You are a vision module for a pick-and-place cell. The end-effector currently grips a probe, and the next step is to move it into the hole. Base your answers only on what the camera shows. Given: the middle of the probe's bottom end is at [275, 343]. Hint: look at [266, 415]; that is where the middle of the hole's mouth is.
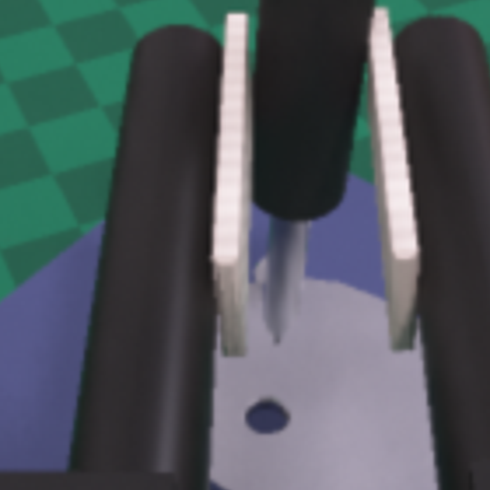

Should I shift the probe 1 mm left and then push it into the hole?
No. Tilt the probe's top 4° left and 6° away from the camera, pivoting on its tip. Then make that move, and push it straight in.

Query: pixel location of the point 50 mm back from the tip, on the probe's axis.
[314, 23]

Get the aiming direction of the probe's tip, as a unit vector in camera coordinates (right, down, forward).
[-0.09, 0.76, 0.64]

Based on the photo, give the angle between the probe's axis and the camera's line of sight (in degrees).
34°

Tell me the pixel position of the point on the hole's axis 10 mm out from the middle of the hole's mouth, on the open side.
[266, 364]

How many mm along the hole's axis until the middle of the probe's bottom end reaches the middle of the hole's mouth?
14 mm

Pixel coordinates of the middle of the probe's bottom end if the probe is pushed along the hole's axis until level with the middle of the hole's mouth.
[275, 417]

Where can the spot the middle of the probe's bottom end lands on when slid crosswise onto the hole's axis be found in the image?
[266, 341]
